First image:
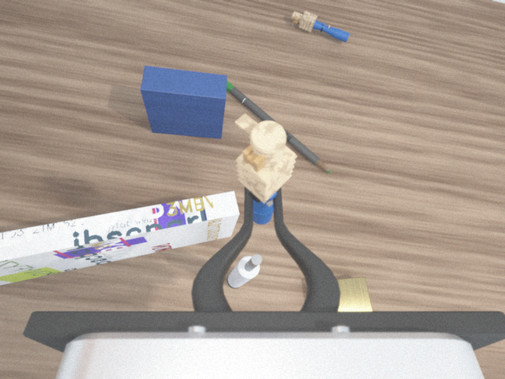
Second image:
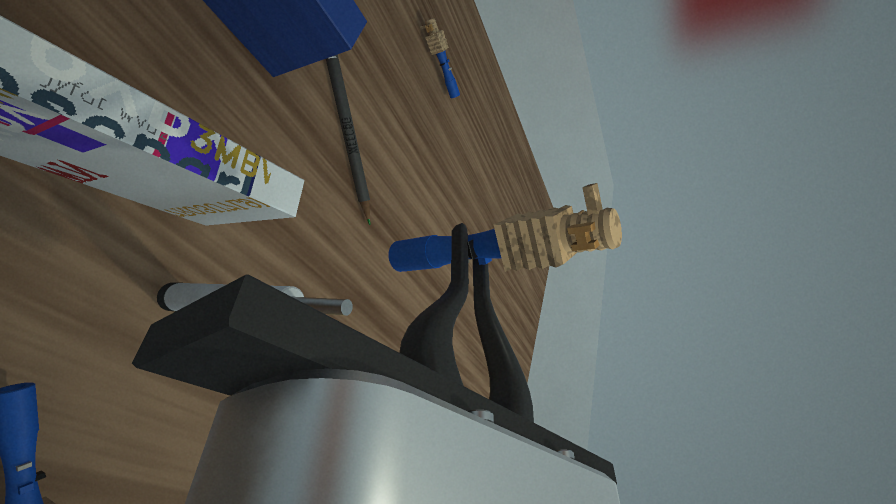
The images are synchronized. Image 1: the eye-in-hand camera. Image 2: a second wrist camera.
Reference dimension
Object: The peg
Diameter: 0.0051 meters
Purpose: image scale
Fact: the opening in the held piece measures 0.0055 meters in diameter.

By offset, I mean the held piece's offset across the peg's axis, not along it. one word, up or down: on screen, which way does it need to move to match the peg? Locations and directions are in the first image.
down
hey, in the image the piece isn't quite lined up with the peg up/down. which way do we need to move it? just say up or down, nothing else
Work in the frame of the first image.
down
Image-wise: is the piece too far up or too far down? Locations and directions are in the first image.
Too far up
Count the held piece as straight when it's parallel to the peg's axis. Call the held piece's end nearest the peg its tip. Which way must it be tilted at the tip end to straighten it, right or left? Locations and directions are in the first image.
left
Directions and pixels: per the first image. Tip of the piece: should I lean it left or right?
Left.
